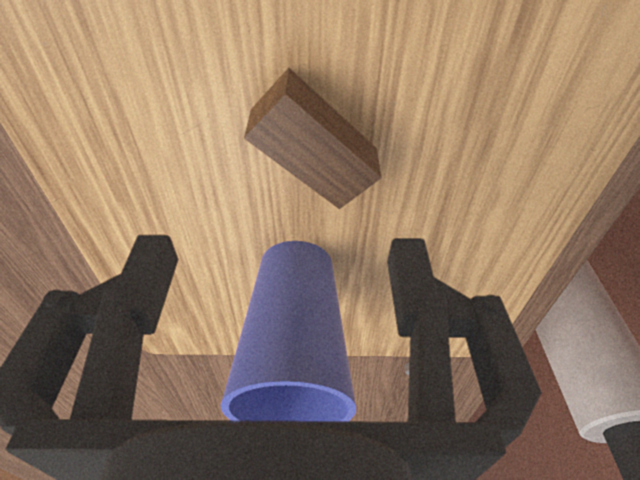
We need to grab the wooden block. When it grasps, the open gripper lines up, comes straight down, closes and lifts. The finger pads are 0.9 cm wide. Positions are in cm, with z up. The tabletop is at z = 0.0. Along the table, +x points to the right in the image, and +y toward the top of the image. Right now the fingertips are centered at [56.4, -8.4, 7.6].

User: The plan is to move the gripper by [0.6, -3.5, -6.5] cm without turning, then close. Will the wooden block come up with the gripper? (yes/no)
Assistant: no

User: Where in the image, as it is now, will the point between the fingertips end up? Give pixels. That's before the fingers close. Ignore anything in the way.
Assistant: [308, 198]

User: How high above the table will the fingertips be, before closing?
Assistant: 1.1 cm

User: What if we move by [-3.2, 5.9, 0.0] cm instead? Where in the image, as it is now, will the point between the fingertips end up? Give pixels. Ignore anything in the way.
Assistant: [102, 52]

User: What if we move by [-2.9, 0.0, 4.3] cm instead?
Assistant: [146, 385]
